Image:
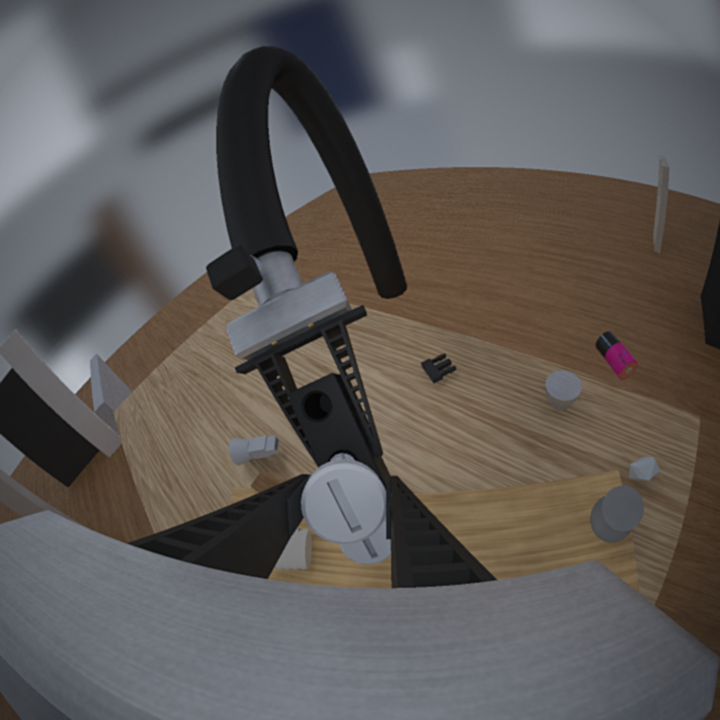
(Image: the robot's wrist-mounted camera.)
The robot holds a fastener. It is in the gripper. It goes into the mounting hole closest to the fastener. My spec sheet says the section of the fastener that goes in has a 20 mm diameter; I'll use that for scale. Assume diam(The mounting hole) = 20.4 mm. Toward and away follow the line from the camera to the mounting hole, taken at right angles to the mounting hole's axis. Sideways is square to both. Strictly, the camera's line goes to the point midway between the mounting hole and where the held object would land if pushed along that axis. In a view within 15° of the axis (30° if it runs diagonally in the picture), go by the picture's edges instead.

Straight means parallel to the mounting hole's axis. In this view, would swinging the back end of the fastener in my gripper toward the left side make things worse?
No
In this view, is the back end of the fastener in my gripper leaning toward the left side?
No
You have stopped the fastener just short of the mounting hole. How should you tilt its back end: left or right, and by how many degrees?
Left, 5°
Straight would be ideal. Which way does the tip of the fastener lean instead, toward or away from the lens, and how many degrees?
Away from the lens, 7°
